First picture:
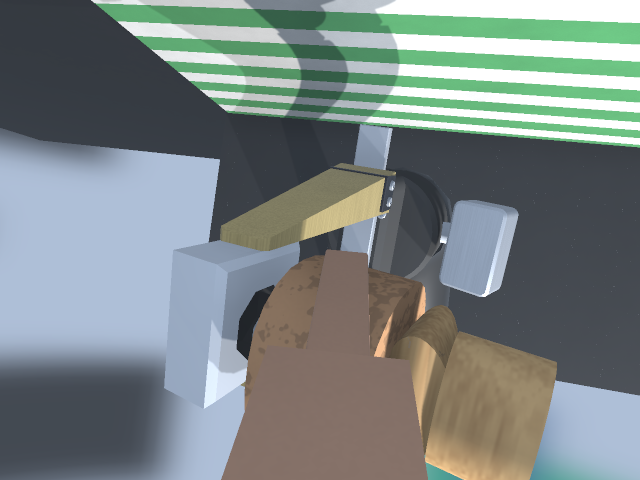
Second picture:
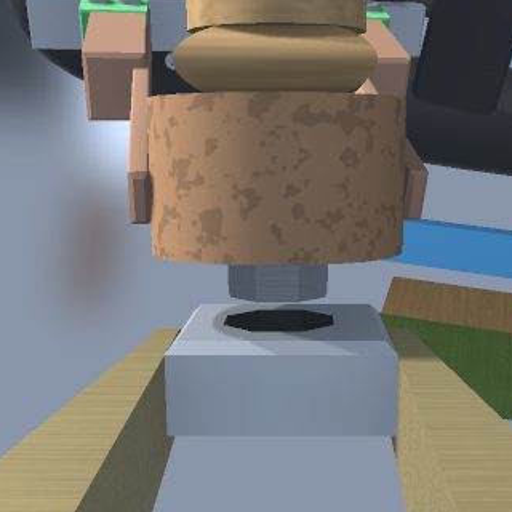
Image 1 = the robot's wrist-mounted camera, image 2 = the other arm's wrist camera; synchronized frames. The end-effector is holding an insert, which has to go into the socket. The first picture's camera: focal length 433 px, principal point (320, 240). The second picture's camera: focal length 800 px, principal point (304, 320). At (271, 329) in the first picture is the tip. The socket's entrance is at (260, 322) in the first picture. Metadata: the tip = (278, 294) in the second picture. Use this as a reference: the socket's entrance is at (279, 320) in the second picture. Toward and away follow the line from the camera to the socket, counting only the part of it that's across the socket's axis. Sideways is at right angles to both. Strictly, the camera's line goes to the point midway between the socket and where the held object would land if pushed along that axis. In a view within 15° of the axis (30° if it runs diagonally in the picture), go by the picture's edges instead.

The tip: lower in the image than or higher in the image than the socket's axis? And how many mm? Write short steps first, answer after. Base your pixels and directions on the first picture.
Tip at (271, 329), socket at (260, 322)
Gap along the axis ≈ 4.7 mm
Pushed straight in, it lands at (257, 324)
Its miss has a component of 3.5 px toward the bottom of the picture
Scale that way ≈ 3.69 px/mm
Offset = 3.5 / 3.69 = 0.9 mm
Answer: lower, 0.9 mm
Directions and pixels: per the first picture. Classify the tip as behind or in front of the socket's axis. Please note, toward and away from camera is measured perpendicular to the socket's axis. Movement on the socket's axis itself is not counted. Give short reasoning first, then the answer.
The first picture: tip at (271, 329), socket at (260, 322)
The second picture: tip at (278, 294), socket at (279, 320)
Let g be the gap along the axis, d the offset away from the first picture's camera, and s the offset downward in the first picture
s ≈ 0.9 mm
In the first picture it looks 3.4 mm out along the axis: 0.87 g + 0.5 d = 3.4
In the second picture it looks 4.9 mm out along the axis: 0.98 g - 0.18 d + 0.11 s = 4.9
Solving: g = 4.7 mm, d = -1.3 mm
Answer: in front
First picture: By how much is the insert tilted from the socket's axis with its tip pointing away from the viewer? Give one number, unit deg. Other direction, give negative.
0
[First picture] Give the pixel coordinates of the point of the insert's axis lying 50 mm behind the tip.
(456, 402)
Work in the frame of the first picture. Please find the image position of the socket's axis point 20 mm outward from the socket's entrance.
(323, 346)
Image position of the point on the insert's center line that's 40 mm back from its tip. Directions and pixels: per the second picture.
(277, 73)
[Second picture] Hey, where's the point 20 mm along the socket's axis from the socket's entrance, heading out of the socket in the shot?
(278, 213)
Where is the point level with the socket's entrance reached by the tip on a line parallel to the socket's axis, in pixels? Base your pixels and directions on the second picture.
(278, 318)
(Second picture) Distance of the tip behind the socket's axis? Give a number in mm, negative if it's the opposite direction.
1.7
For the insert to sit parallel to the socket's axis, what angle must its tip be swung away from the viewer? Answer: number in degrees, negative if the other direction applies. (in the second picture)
0
